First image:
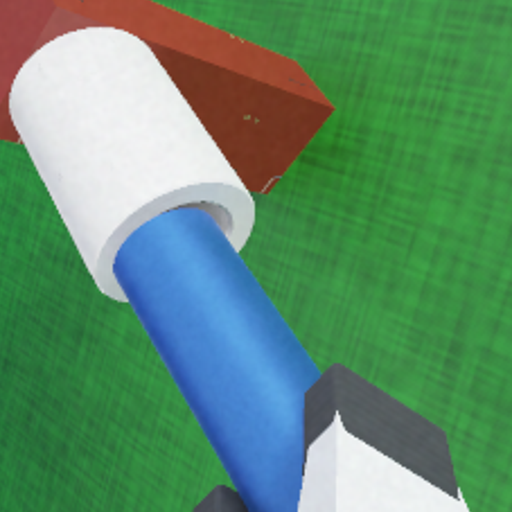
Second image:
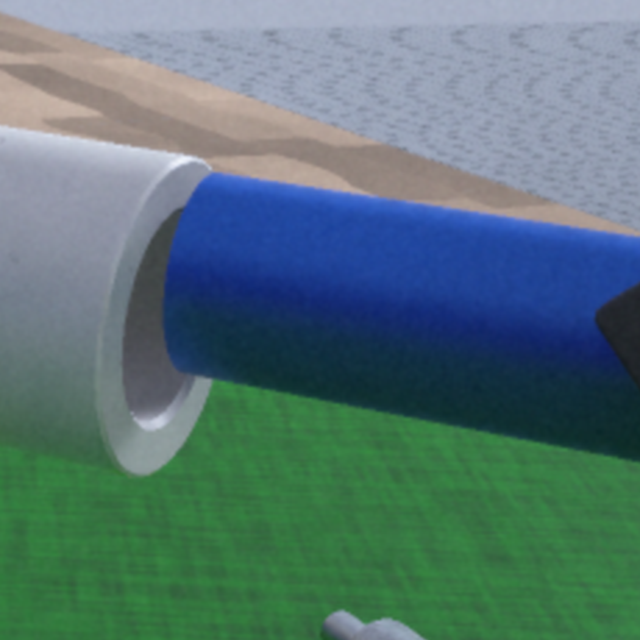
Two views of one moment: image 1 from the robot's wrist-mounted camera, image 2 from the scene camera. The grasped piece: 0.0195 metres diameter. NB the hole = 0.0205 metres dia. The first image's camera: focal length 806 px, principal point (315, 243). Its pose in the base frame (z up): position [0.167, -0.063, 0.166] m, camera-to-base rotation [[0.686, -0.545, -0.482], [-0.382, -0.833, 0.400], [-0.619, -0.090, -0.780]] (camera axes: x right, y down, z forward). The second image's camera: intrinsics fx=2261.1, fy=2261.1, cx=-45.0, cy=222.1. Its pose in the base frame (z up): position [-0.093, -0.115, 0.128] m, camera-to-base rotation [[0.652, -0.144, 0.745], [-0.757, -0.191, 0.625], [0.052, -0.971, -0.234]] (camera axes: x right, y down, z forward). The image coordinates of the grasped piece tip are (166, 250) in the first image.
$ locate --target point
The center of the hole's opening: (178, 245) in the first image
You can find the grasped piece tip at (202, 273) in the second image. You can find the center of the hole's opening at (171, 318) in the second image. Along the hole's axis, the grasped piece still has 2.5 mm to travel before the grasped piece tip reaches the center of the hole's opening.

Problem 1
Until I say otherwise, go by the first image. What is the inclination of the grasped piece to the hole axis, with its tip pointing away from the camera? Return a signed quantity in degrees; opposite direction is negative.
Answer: 1

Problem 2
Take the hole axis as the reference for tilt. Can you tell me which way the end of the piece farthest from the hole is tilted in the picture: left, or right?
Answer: Right

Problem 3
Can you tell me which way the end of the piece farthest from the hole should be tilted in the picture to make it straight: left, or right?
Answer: Left

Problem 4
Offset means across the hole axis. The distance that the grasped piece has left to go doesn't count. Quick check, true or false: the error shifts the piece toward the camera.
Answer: True

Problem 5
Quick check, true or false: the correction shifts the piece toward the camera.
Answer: False

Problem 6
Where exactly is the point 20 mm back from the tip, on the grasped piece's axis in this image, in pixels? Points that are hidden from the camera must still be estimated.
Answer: (221, 336)

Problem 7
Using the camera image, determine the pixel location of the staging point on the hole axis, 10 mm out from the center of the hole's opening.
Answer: (203, 287)

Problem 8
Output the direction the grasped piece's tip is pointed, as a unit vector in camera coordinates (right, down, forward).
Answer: [-0.53, -0.69, 0.50]

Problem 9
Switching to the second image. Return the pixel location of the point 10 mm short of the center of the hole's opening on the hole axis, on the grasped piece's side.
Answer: (268, 337)

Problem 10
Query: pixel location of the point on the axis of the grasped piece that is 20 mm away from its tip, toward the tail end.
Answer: (406, 308)

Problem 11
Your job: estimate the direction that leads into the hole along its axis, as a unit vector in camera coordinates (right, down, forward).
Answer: [-0.87, -0.16, 0.47]

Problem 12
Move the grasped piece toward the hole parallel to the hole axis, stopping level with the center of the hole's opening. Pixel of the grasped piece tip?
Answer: (178, 268)

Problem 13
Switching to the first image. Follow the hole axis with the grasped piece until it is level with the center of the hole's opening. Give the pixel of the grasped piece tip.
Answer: (160, 240)

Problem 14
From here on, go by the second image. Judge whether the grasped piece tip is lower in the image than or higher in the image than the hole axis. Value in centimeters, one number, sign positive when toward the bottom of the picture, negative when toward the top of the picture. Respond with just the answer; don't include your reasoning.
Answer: -0.48
